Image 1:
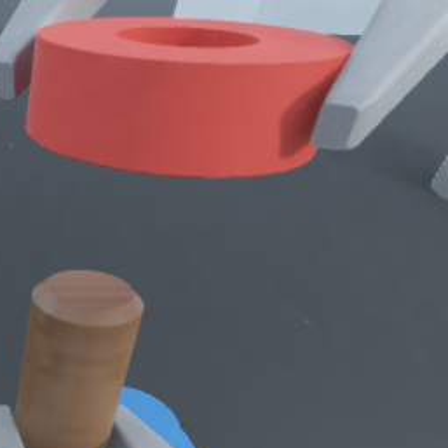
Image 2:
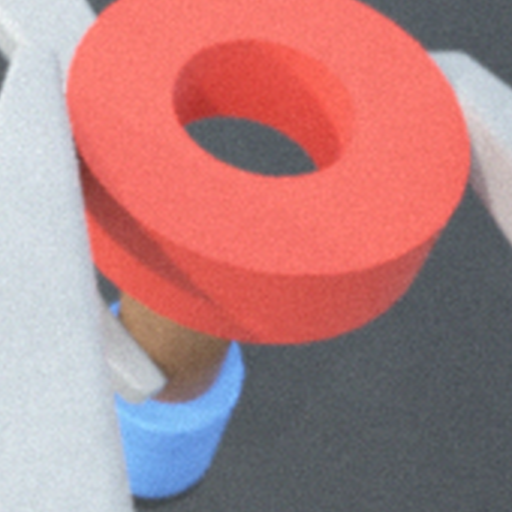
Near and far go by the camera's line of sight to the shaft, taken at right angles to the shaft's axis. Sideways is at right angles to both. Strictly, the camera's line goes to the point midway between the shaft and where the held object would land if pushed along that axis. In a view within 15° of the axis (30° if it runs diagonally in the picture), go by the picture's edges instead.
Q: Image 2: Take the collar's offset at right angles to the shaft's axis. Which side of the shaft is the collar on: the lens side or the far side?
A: the lens side

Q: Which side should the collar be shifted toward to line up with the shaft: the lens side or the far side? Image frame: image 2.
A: the far side
